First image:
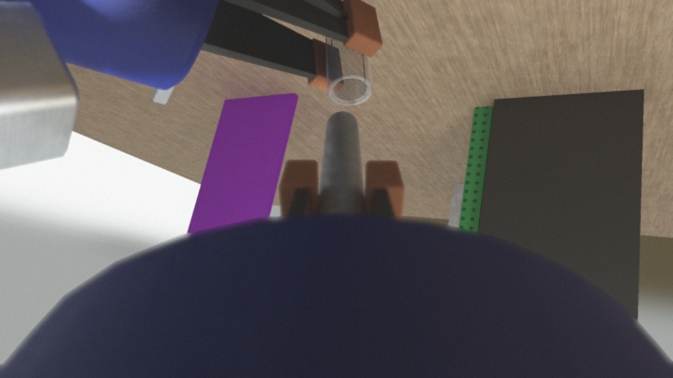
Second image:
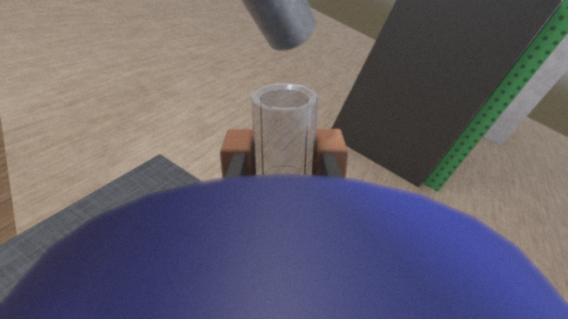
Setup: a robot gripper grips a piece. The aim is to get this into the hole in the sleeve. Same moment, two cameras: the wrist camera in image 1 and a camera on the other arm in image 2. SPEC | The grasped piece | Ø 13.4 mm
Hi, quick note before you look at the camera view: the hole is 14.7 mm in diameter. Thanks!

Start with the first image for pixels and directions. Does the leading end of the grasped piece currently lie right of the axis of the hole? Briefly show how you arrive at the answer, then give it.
Tip at (342, 125), hole at (350, 91)
Gap along the axis ≈ 18.6 mm
Pushed straight in, it lands at (340, 91)
Its miss has a component of 9.6 px left
Scale that way ≈ 2.26 px/mm
Offset = 9.6 / 2.26 = 4.2 mm
Answer: No

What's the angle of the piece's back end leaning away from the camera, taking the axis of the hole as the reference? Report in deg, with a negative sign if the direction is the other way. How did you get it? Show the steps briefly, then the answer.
If it were straight, the piece would be seen about 54° from end-on
It's seen about 20° from end-on
Its back end leans 54 - 20 = 34° toward the camera, so its tip points away from the camera
Answer: -34

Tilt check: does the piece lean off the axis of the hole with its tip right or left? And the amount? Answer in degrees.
1 deg right

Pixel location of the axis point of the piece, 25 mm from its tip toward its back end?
(342, 148)

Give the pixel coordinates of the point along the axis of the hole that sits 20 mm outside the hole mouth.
(352, 128)

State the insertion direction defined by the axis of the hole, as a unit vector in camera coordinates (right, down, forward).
[-0.04, -0.88, 0.47]

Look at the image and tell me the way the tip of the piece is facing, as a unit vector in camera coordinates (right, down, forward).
[0.02, -0.47, 0.88]

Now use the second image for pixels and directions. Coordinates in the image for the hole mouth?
(284, 95)

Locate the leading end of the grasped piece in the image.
(293, 34)

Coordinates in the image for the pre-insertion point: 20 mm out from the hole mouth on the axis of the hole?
(284, 25)

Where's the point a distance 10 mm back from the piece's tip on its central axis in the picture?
(276, 3)

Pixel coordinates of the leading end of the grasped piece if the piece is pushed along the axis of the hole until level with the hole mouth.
(292, 100)
